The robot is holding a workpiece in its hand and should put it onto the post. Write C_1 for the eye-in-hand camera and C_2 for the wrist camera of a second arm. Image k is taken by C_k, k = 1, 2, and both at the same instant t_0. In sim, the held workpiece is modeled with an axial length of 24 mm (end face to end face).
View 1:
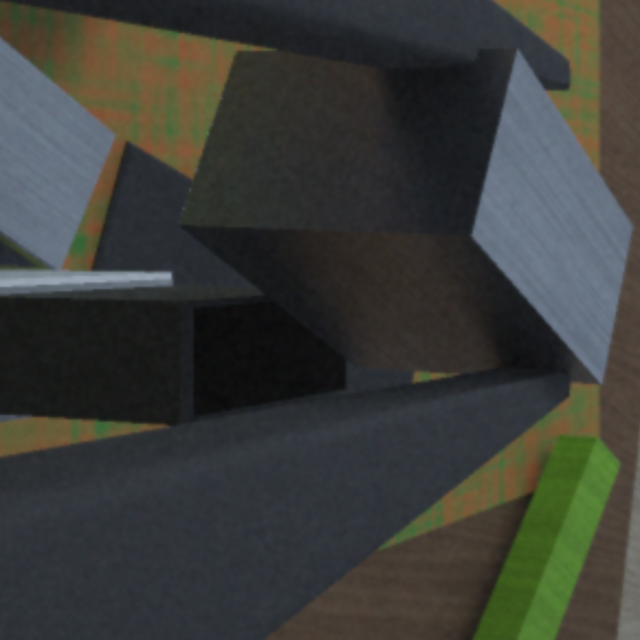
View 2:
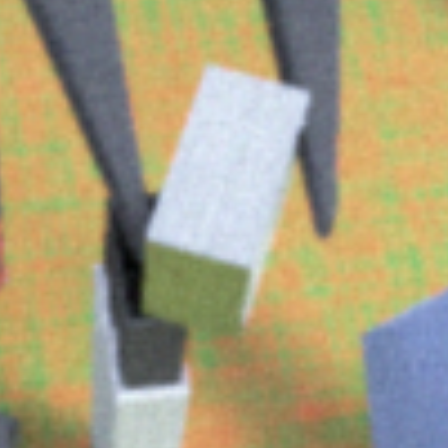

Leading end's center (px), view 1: (297, 221)
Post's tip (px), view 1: (275, 351)
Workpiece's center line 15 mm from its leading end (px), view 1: (461, 226)
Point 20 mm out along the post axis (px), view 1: (487, 360)
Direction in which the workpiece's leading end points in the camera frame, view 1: [-0.94, -0.03, 0.33]
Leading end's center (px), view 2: (218, 246)
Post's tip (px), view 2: (146, 258)
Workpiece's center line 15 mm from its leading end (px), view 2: (225, 196)
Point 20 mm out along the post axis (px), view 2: (152, 183)
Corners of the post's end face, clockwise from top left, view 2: (105, 197), (165, 190), (189, 320), (127, 328)
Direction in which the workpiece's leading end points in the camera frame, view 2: [0.03, 0.34, 0.94]
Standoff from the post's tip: 1.9 mm
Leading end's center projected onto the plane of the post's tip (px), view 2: (217, 252)
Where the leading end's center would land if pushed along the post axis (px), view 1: (279, 221)
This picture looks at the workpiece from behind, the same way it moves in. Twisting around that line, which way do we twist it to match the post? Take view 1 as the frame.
Counterclockwise.
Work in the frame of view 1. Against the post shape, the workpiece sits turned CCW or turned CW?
CW
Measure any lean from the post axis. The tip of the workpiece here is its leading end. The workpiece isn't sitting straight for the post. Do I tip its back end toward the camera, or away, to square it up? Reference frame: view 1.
Toward
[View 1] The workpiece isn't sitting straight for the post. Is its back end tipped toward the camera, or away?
Away
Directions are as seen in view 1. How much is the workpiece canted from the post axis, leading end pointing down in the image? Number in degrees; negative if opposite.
-2
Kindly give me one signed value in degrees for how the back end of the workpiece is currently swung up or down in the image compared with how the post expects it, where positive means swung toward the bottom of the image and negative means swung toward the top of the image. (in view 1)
+2°
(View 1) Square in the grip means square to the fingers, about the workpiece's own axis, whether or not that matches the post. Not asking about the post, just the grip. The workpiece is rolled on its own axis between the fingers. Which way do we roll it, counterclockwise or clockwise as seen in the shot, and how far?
Counterclockwise, 26°
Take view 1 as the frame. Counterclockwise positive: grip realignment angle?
+26°
